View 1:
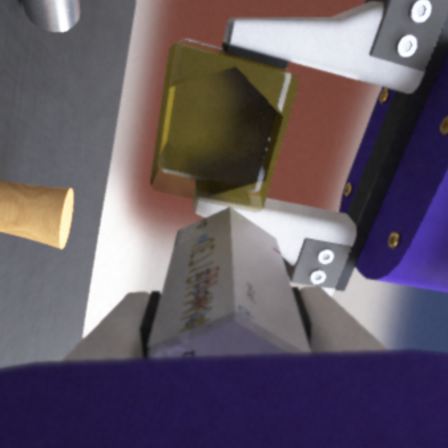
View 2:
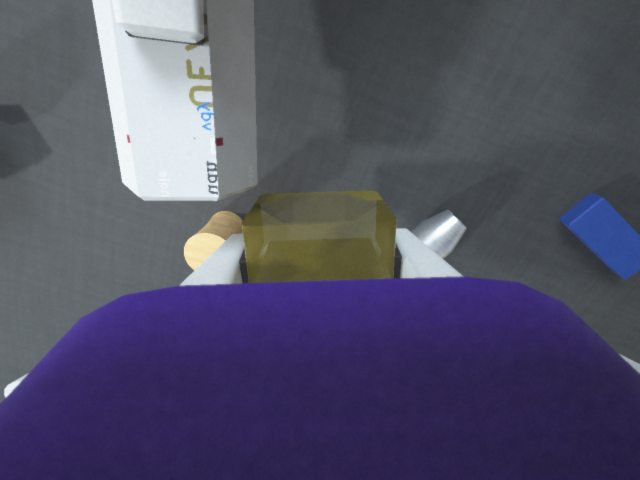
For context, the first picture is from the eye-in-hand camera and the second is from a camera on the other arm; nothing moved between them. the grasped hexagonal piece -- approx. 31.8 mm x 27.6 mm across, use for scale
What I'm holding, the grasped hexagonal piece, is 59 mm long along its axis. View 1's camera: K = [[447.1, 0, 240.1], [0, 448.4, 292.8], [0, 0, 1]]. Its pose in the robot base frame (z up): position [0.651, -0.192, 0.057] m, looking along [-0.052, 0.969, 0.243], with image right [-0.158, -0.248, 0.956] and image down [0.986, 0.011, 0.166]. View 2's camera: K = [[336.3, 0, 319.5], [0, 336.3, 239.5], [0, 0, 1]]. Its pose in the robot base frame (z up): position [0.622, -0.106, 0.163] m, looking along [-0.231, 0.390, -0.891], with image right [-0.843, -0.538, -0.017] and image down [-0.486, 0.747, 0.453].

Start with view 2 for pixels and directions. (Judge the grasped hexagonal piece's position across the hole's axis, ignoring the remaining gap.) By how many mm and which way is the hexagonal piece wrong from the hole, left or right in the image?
32.3 mm left
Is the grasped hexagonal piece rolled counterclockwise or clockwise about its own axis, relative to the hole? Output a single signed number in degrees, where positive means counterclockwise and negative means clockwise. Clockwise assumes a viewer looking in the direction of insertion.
8
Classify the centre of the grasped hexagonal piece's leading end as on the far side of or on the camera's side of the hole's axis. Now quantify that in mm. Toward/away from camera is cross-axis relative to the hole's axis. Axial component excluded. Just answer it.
camera's side, 2.9 mm
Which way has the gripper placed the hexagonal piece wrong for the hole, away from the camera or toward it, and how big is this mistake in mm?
Toward the camera, 2.9 mm.
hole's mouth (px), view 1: [220, 136]
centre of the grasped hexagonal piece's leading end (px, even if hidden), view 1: [225, 259]
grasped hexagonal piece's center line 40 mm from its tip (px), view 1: [226, 334]
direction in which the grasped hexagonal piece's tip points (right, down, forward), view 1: [-0.04, -0.46, 0.89]
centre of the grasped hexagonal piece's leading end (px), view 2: [192, 187]
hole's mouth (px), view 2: [318, 205]
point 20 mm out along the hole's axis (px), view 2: [316, 130]
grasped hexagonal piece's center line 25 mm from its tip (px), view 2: [182, 76]
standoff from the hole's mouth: 8.0 mm
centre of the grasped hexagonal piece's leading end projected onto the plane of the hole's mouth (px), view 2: [197, 218]
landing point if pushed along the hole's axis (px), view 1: [225, 246]
